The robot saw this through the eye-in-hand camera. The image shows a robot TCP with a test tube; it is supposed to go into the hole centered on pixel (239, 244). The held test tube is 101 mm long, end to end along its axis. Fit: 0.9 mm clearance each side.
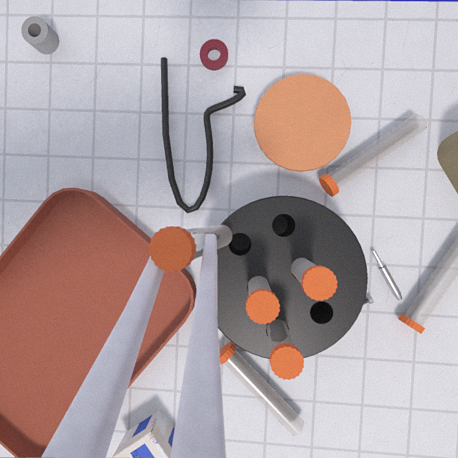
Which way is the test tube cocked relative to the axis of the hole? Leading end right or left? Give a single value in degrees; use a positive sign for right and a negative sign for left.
9

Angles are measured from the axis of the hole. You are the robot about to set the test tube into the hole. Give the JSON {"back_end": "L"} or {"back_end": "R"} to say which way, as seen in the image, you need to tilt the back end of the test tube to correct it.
{"back_end": "R"}

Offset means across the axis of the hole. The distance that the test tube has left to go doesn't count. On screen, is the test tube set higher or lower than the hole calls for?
higher

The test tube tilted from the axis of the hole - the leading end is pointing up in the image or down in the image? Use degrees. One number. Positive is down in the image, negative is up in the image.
-1

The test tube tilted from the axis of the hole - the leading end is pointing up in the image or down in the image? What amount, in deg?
1° up

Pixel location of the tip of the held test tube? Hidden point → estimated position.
(221, 235)

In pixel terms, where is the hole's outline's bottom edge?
(239, 255)

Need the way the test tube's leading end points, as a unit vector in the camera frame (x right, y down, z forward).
[0.21, -0.04, 0.98]

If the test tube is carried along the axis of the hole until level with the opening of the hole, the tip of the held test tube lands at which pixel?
(222, 235)
